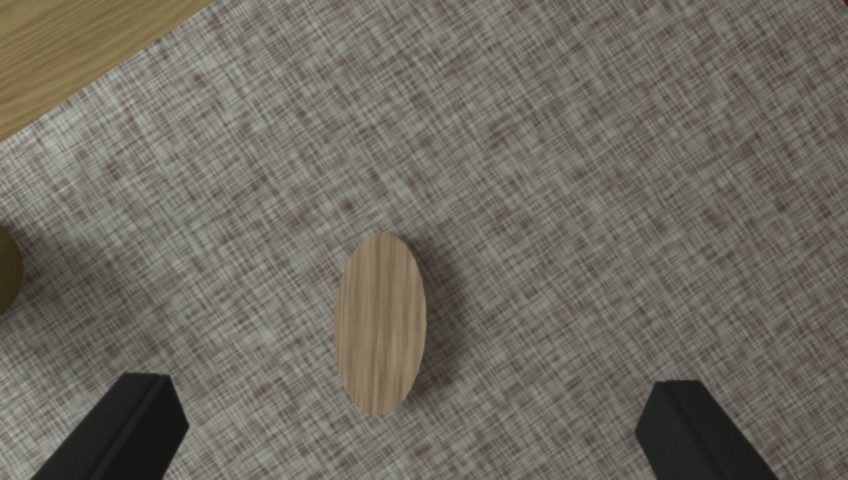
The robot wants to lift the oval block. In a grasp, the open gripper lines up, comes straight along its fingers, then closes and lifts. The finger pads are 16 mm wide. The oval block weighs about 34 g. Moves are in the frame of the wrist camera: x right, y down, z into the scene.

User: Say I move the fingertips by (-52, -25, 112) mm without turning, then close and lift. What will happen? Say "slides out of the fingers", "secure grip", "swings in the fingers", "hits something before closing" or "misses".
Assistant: hits something before closing

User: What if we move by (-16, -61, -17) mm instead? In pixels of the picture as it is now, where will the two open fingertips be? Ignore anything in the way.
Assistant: (21, 69) and (599, 83)

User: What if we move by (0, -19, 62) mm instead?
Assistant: (282, 280) and (553, 285)

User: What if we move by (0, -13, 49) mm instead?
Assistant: (268, 301) and (565, 306)

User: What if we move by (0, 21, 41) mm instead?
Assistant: (258, 419) and (573, 423)

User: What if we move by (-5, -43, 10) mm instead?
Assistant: (182, 195) and (597, 203)

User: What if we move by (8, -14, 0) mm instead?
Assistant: (220, 334) and (681, 341)

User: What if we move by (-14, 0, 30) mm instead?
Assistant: (192, 359) and (536, 363)
